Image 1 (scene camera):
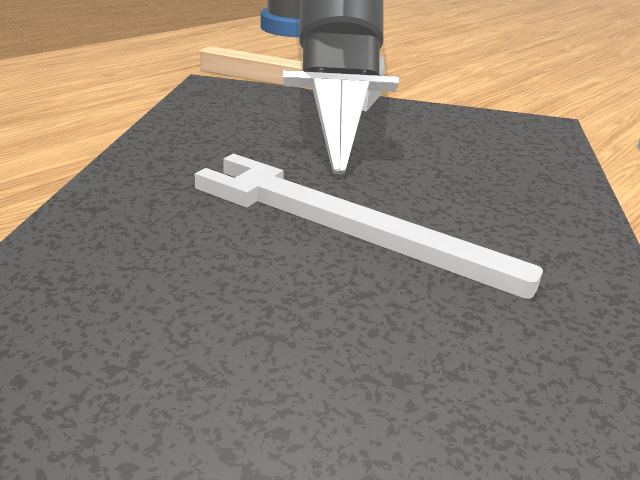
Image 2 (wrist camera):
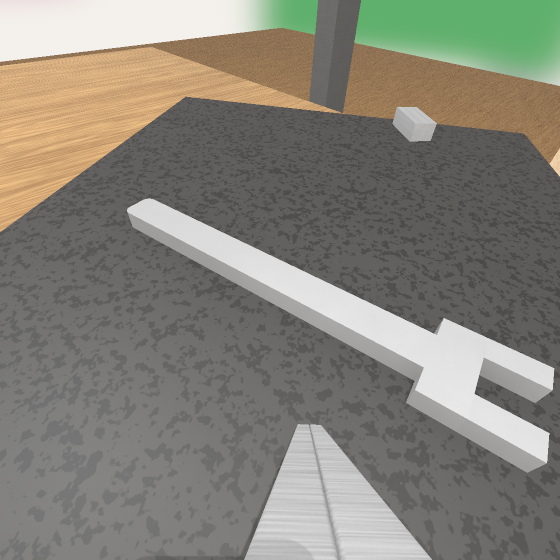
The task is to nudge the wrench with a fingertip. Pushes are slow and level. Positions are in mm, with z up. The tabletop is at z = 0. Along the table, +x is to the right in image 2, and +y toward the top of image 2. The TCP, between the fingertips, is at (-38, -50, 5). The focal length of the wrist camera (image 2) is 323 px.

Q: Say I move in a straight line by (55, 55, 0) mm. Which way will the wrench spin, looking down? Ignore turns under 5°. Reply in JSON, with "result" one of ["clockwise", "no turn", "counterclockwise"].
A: {"result": "counterclockwise"}

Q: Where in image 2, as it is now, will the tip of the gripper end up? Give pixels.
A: (409, 322)

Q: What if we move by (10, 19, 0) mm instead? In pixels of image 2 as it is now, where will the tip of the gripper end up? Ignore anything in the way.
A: (329, 387)

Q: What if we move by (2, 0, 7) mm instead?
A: (315, 427)
